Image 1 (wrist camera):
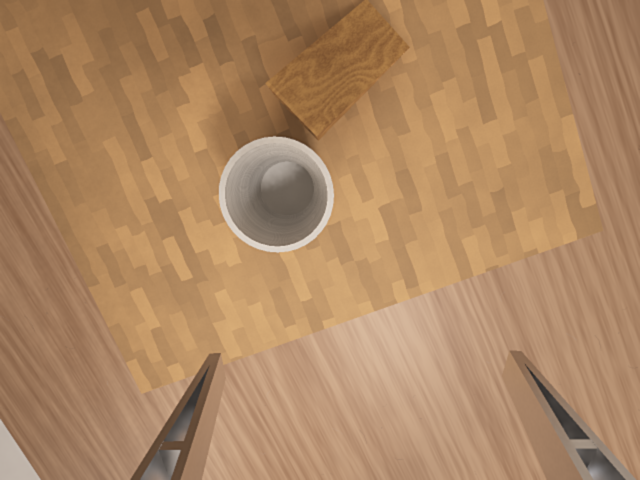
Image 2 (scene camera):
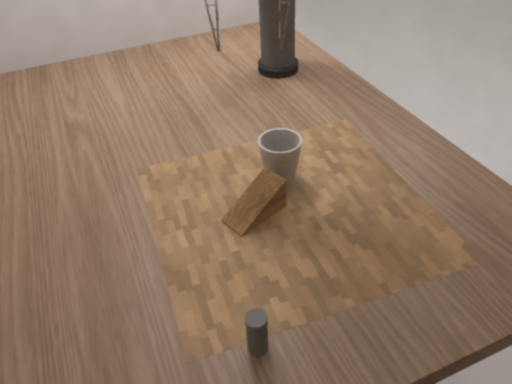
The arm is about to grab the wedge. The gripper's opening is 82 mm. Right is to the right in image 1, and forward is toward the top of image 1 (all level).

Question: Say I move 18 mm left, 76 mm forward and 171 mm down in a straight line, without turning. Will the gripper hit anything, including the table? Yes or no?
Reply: Yes
